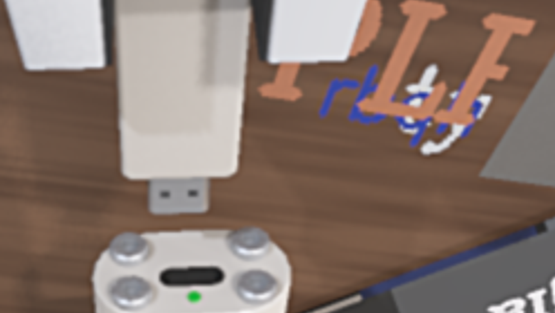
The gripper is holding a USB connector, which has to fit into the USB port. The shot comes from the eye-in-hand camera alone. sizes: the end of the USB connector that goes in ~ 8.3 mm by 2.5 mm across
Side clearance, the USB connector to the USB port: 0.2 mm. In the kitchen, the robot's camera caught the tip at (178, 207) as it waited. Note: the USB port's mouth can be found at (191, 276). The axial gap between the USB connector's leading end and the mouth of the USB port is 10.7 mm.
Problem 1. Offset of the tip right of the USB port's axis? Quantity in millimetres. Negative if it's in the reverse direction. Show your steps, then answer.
Tip at (178, 207), USB port at (191, 276)
Gap along the axis ≈ 10.7 mm
Pushed straight in, it lands at (177, 266)
Its miss has a component of 14.9 px left
Scale that way ≈ 6.83 px/mm
Offset = 14.9 / 6.83 = 2.2 mm
=> -2.2
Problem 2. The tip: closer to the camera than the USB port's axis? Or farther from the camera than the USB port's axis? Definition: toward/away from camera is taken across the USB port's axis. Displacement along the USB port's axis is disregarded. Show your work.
Tip at (178, 207), USB port at (191, 276)
Gap along the axis ≈ 10.7 mm
Pushed straight in, it lands at (177, 266)
Its miss has a component of 9.8 px farther from the camera
Scale that way ≈ 4.98 px/mm
Offset = 9.8 / 4.98 = 2.0 mm
=> farther
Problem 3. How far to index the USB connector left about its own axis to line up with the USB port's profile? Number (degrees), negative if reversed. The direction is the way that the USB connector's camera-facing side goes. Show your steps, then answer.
Across its tip, its midline runs from (148, 208) to (208, 207)
Matched to the USB port, that would run from (148, 209) to (208, 206)
So it's rolled about 2° left
=> -2
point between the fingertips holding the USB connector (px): (182, 7)
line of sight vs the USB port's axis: 45°
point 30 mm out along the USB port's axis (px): (198, 84)
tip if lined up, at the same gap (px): (194, 218)
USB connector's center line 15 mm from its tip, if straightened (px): (179, 107)
